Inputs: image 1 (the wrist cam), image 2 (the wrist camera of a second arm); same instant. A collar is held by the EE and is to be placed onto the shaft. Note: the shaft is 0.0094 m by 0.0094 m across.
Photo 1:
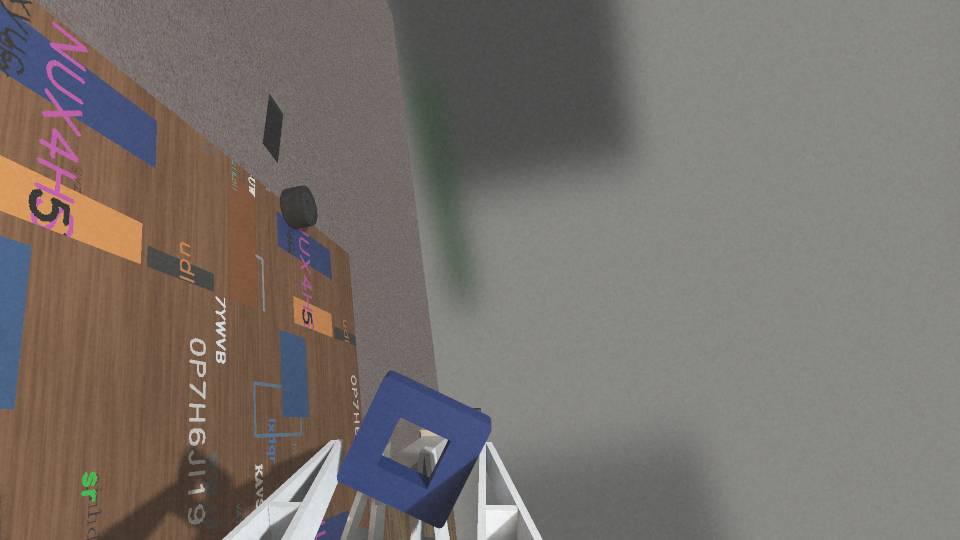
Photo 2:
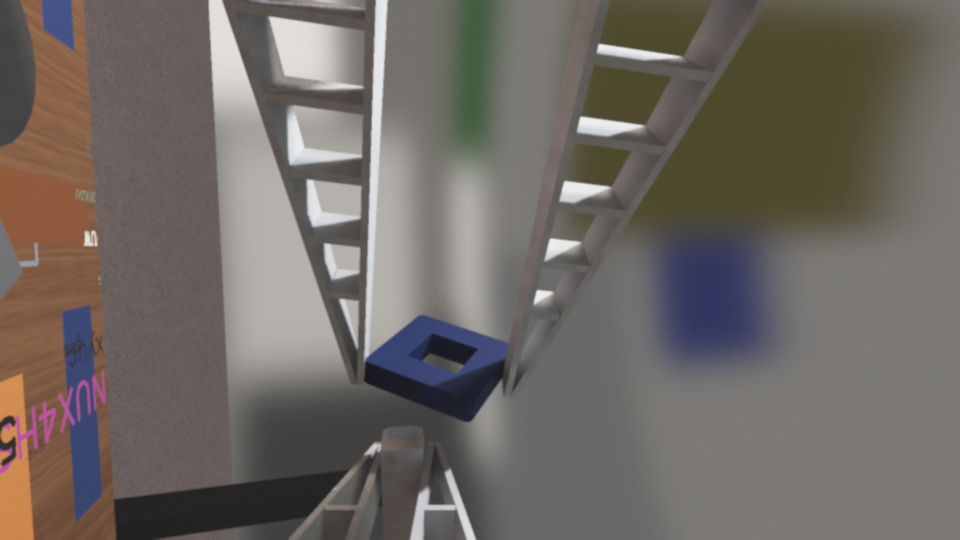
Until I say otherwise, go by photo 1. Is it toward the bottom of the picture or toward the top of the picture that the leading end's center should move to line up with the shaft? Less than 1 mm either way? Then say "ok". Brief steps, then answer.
Leading end at (417,443), shaft at (390,488)
Gap along the axis ≈ 8.9 mm
Pushed straight on, it lands at (425,437)
Its miss has a component of 52.0 px toward the top of the picture
Scale that way ≈ 3.97 px/mm
Offset = 52.0 / 3.97 = 13.1 mm
Final answer: down
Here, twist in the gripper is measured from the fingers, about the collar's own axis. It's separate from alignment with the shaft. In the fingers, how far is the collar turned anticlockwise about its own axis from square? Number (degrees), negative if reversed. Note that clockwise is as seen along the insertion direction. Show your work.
Across its leading end, its midline runs from (365,418) to (468,467)
Square in the fingers, that would run from (360,442) to (474,443)
So it's rolled about 25° clockwise
Final answer: -25
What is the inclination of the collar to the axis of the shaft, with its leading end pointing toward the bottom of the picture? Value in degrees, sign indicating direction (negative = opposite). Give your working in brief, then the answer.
Leading end at (417,443)
10 mm back along its center line: (411,460)
If it were straight, that would be at (406,450)
The difference has a component of 10.2 px toward the bottom of the picture
At about 4.56 px/mm, that's 10.2 / 4.56 = 2.2 mm
Its tail end leans asin(2.2 / 10) = 13° that way, so its leading end points toward the top of the picture
Final answer: -13
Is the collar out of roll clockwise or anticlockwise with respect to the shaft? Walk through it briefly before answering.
Across its leading end, its midline runs from (365,418) to (468,467)
Matched to the shaft, that would run from (360,444) to (473,441)
So it's rolled about 28° clockwise
Final answer: clockwise
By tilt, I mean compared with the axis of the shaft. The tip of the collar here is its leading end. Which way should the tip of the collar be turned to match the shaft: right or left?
Right
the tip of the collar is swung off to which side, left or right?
left
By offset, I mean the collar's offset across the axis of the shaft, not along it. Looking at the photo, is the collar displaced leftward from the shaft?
No
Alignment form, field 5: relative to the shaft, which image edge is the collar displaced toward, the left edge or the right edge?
Right edge
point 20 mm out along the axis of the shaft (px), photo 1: (363,510)
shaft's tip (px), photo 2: (402,433)
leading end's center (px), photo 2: (441,373)
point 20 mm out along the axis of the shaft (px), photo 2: (399,349)
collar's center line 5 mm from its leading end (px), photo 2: (443,356)
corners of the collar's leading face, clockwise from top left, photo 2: (361,382), (418,333), (511,365), (469,424)
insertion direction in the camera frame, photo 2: [0.00, 0.98, 0.18]
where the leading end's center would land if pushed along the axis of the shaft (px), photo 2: (441,406)
